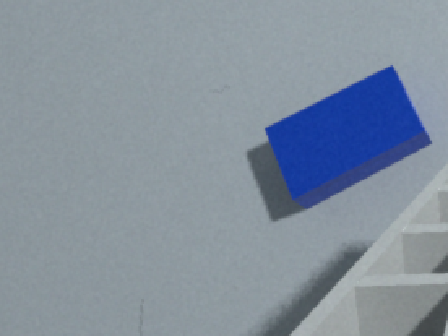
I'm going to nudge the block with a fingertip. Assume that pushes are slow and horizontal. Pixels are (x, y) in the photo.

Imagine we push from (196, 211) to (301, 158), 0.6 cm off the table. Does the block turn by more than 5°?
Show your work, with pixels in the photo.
In the photo, it goes mostly right.
The center of mass is at (350, 136).
The push's line passes through the center of mass.
Pushing right, through the center of mass, slides it with almost no turn.
Answer: No
